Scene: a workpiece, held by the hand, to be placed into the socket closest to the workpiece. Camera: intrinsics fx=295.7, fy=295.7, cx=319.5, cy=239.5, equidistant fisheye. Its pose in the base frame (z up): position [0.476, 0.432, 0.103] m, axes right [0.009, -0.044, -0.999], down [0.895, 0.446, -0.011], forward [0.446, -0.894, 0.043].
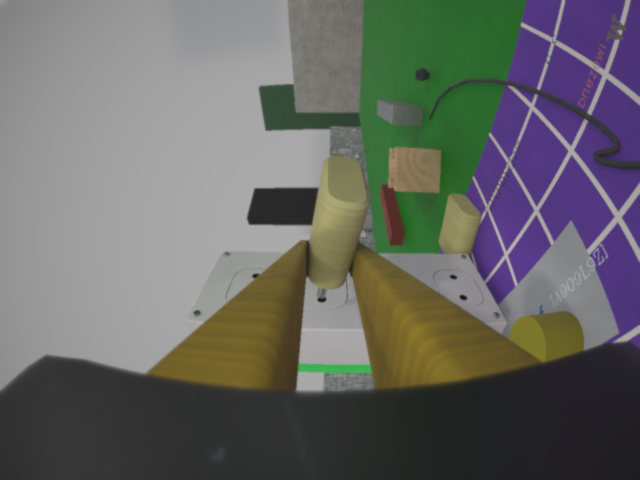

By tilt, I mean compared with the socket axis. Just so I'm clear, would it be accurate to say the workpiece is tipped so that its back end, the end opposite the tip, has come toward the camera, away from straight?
Yes
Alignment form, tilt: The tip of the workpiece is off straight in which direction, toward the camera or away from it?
The tip is off straight by 10° away from the camera.
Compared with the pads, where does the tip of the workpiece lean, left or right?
left
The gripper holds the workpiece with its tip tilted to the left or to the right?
The tip is tilted to the left.
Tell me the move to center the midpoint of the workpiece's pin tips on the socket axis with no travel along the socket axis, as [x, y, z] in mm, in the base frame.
[-1.0, -12.3, -0.1]
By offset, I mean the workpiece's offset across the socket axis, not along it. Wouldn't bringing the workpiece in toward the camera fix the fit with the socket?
No
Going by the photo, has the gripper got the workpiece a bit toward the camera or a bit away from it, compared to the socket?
A bit toward the camera, 12.4 mm.
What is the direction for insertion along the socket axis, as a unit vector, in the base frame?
[1.00, -0.08, 0.00]
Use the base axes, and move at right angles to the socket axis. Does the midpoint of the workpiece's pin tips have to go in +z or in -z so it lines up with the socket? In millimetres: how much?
-z, 0.1 mm
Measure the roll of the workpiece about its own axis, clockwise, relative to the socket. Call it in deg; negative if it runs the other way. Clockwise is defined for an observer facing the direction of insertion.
-2
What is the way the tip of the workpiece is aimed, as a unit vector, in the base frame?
[0.96, -0.24, 0.17]
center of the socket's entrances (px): [322, 288]
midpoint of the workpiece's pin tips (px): [321, 280]
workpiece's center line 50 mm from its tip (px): [341, 195]
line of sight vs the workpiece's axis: 42 deg
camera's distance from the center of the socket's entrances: 16.6 cm
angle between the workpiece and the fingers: 64 deg
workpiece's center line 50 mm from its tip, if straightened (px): [320, 184]
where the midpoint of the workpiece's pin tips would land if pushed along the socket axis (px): [321, 303]
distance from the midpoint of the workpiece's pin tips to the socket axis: 12.4 mm
